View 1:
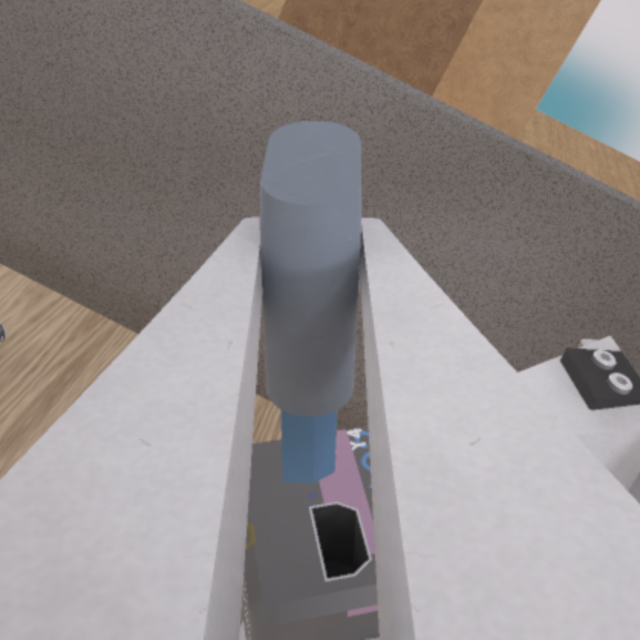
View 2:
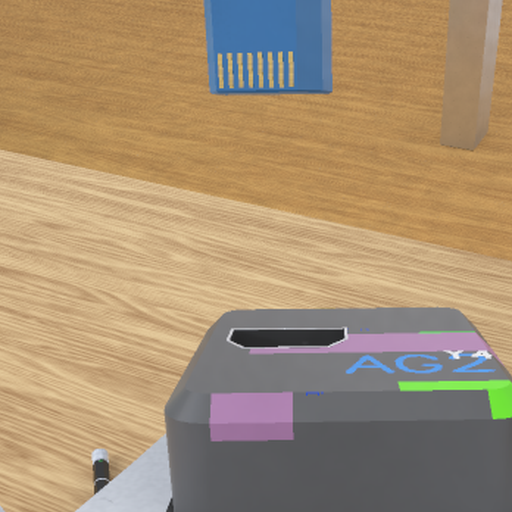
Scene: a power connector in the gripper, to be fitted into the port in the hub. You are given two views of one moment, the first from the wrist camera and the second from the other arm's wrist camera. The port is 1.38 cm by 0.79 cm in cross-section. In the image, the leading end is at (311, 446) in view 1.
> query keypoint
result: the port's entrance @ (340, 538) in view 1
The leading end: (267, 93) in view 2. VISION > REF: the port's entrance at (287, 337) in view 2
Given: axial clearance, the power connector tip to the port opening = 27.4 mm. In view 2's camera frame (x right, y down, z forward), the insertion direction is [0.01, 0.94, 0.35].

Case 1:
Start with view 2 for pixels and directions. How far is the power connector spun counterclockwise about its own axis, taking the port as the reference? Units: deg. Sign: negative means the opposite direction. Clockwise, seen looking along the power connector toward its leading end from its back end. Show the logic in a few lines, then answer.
Across its leading end, its midline runs from (212, 94) to (324, 92)
Matched to the port, that would run from (208, 93) to (326, 93)
So it's rolled about 14° clockwise
Answer: -14
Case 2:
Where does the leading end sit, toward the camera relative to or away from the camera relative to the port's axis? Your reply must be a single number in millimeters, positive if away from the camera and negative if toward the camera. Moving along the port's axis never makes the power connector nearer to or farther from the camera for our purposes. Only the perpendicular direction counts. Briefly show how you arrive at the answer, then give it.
View 2: leading end at (267, 93), port at (287, 337)
View 1: leading end at (311, 446), port at (340, 538)
Let g be the gap along the axis, d the offset away from view 2's camera, and s the offset to the right in view 2
s ≈ -1.3 mm
In view 2 it looks 28.0 mm out along the axis: 0.96 g + 0.27 d = 28.0
In view 1 it looks -5.1 mm across the axis (right is positive): -0.95 d - 0.32 s = -5.1
Solving: g = 27.5 mm, d = 5.8 mm
Answer: +5.8
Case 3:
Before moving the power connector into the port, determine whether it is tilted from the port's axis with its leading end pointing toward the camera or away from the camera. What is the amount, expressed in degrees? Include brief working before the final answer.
If it were straight, the power connector would be seen about 92° from end-on
It's seen about 92° from end-on
Its back end leans 92 - 92 = 0°
Answer: 0°
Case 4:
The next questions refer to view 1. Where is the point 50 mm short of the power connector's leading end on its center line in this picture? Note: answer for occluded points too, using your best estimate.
(312, 164)
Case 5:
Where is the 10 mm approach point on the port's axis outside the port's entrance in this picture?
(342, 502)
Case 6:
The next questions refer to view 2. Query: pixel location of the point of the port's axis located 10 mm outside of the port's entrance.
(284, 254)
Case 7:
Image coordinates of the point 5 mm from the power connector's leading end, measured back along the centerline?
(265, 45)
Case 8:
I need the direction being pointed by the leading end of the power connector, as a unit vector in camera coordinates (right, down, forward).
[0.01, 0.94, 0.35]
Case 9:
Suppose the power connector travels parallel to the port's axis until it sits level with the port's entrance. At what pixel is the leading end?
(276, 326)
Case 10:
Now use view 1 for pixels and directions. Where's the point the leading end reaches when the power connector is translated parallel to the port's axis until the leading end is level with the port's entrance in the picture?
(310, 552)
